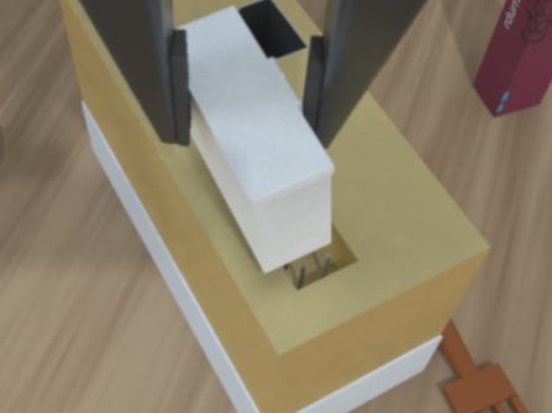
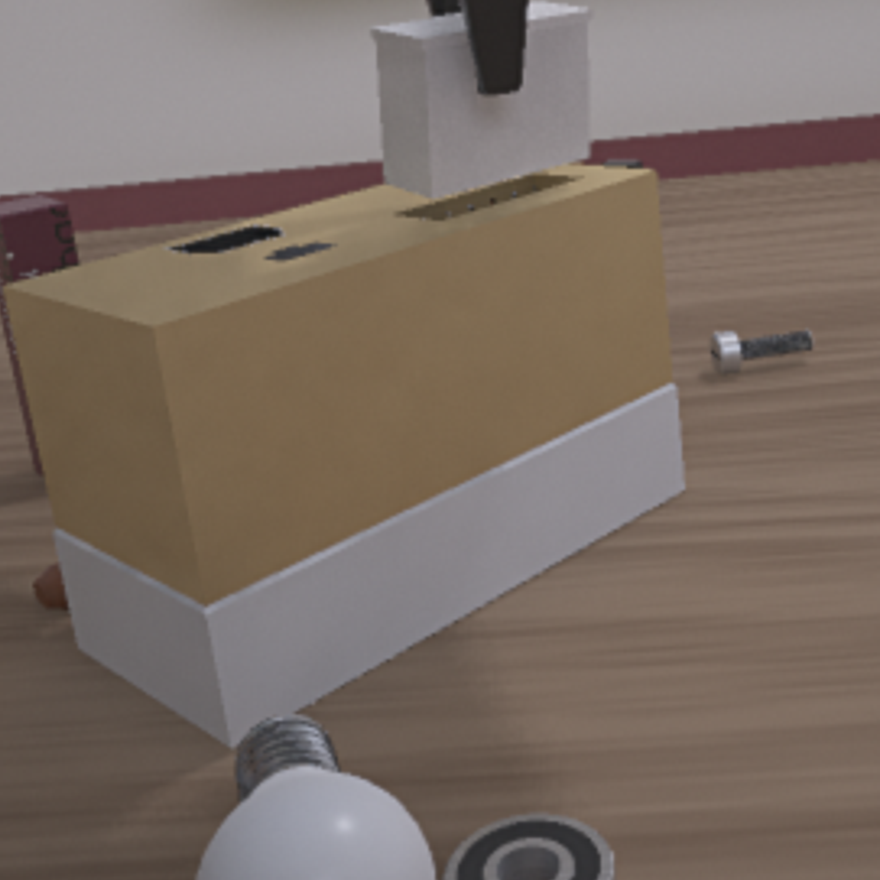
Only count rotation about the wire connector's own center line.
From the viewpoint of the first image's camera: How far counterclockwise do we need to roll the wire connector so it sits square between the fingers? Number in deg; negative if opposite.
-26

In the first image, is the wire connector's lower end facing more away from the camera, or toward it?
away
